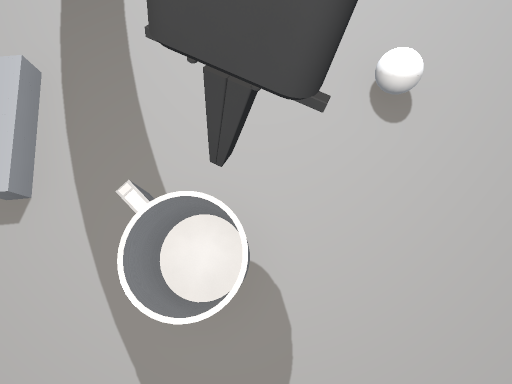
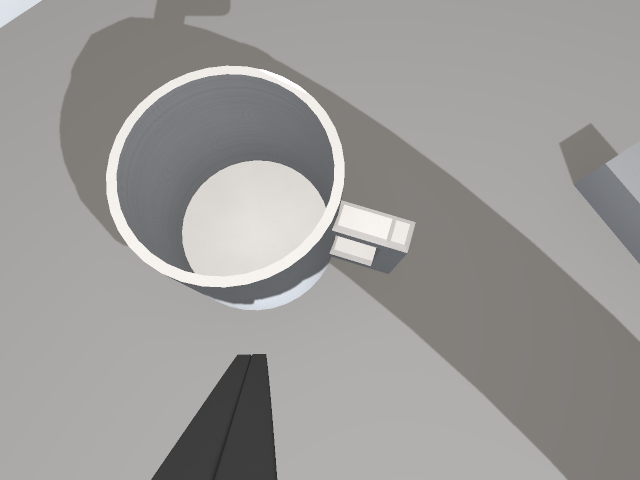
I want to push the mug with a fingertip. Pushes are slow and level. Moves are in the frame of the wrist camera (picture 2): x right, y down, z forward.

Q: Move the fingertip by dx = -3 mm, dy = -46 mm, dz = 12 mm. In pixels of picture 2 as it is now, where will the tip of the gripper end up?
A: (248, 231)

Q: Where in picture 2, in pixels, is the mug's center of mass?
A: (259, 214)

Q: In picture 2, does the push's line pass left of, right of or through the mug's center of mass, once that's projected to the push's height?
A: Through it

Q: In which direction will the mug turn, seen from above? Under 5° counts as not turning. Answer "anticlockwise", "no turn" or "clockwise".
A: no turn
